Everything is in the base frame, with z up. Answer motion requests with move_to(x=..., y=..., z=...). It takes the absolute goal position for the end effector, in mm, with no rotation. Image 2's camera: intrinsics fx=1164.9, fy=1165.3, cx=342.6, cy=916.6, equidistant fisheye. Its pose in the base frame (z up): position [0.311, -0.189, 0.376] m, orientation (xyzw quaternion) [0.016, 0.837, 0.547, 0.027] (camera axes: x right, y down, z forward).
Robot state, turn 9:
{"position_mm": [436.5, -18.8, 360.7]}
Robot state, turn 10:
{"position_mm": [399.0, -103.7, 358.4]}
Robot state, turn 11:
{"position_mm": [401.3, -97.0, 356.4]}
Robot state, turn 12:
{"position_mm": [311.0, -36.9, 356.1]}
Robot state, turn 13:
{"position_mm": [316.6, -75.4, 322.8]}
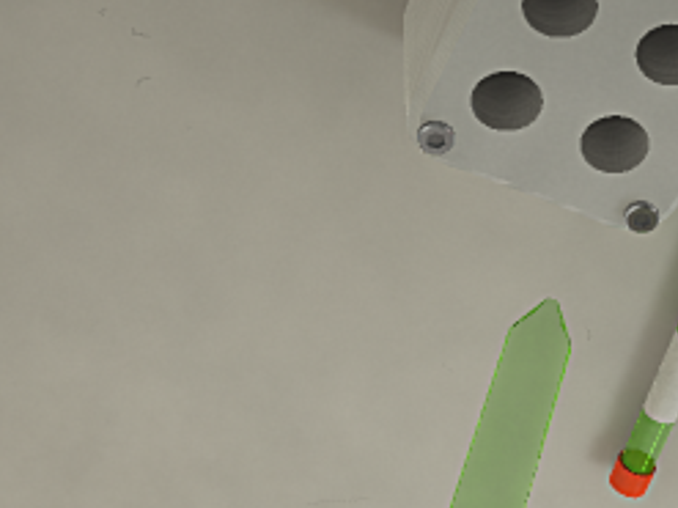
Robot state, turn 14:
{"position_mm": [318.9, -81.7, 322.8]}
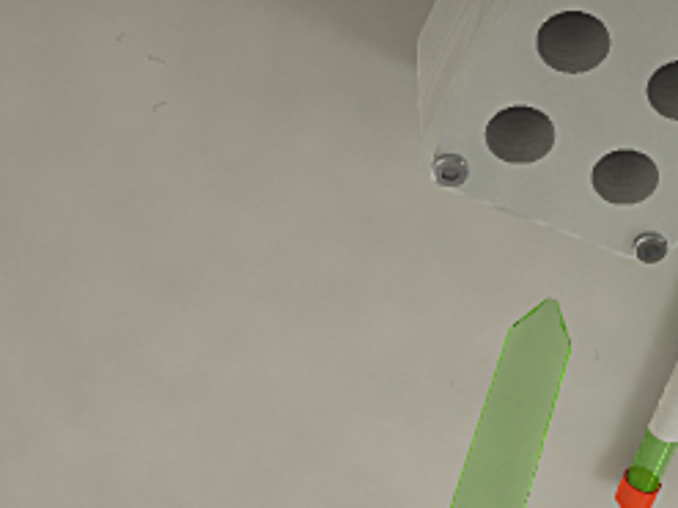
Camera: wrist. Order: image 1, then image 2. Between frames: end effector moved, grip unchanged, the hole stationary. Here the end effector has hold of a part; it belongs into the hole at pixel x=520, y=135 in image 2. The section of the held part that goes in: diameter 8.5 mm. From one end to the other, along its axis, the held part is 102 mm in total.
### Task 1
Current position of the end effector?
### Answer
[318.9, -81.7, 322.8]
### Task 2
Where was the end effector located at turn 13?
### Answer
[316.6, -75.4, 322.8]
